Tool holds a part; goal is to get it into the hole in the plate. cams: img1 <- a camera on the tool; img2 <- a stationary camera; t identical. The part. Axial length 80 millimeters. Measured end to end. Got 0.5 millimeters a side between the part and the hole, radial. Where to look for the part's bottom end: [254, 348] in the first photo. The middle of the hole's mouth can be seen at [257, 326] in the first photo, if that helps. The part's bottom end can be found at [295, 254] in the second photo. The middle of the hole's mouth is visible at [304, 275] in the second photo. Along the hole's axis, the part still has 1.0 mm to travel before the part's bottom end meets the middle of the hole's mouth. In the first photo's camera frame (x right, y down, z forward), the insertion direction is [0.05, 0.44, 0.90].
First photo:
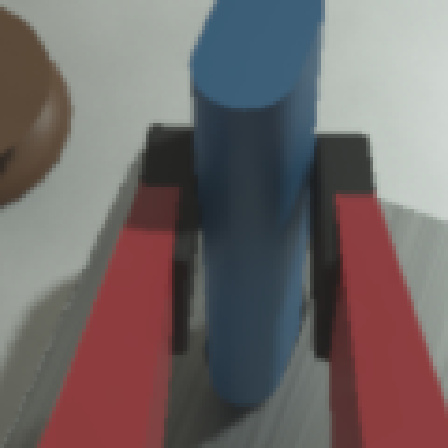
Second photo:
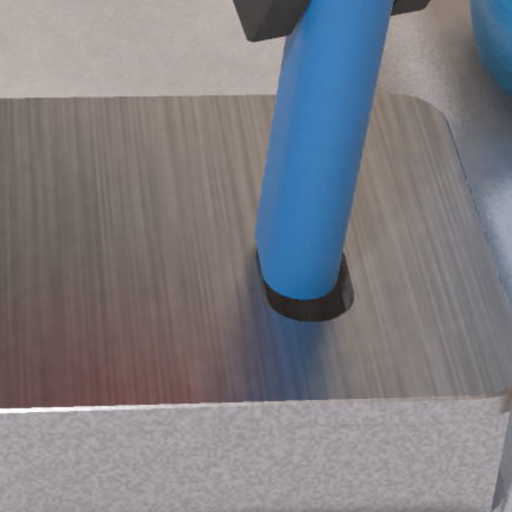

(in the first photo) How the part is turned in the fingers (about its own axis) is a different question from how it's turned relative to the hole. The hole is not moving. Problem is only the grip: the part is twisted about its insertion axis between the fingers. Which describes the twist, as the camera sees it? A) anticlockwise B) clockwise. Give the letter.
B
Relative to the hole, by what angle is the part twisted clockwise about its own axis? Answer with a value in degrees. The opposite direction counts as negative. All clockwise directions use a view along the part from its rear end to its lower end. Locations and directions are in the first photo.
-1
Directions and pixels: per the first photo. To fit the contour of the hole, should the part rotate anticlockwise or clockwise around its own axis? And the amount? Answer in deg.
1° clockwise
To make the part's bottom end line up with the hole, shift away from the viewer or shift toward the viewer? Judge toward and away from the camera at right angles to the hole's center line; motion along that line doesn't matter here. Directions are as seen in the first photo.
Away
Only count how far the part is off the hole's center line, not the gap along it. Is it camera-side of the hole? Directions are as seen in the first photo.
Yes.
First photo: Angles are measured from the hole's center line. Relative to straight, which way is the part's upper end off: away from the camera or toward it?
Its upper end is off away from the camera.
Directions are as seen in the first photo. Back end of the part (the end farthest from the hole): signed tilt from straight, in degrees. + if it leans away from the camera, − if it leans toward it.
5°
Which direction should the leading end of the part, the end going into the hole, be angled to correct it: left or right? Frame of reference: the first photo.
left
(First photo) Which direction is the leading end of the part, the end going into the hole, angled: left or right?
right
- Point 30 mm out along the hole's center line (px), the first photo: [264, 253]
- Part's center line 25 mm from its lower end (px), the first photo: [256, 275]
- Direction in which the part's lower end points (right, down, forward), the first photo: [0.07, 0.52, 0.85]
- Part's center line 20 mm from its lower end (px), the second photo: [313, 152]
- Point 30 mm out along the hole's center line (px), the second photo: [320, 109]
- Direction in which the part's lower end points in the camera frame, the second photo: [-0.10, 0.72, 0.69]
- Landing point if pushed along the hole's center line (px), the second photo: [294, 260]
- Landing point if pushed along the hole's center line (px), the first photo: [254, 350]
